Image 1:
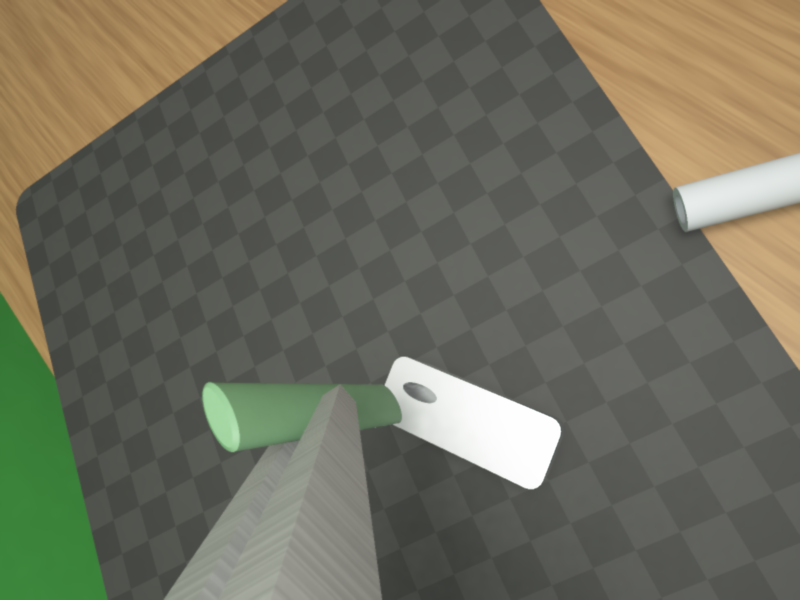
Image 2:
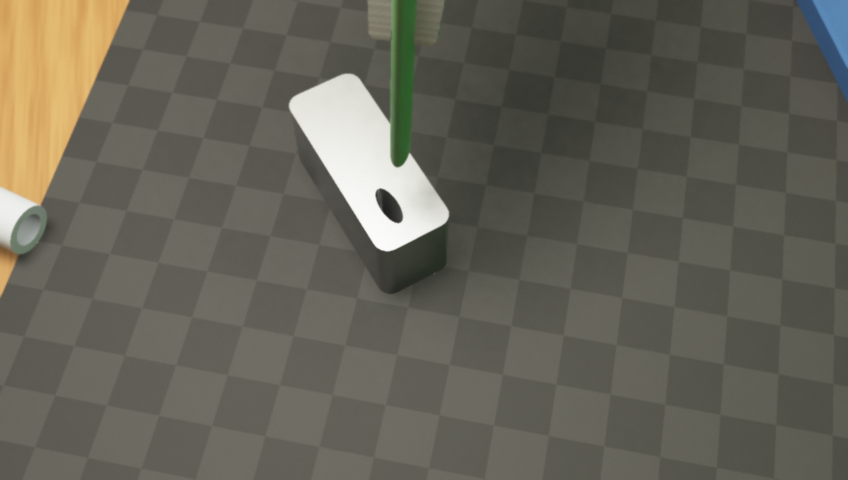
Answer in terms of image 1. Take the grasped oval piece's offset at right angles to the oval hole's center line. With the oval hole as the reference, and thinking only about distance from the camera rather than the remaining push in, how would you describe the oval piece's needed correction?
Closer to the camera
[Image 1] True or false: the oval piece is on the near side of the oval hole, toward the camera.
False
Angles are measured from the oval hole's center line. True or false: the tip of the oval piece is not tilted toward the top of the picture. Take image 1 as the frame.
False
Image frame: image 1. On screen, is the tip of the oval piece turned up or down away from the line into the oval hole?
up
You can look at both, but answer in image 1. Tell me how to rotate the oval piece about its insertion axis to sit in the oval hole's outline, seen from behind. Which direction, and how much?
Counterclockwise, 37 degrees
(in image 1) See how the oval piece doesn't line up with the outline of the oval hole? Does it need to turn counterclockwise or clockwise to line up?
counterclockwise
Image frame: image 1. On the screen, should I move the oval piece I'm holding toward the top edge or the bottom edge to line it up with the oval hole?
top
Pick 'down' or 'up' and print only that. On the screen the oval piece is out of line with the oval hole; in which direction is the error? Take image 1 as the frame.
down
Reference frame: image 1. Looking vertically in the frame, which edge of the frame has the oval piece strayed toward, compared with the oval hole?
The bottom edge
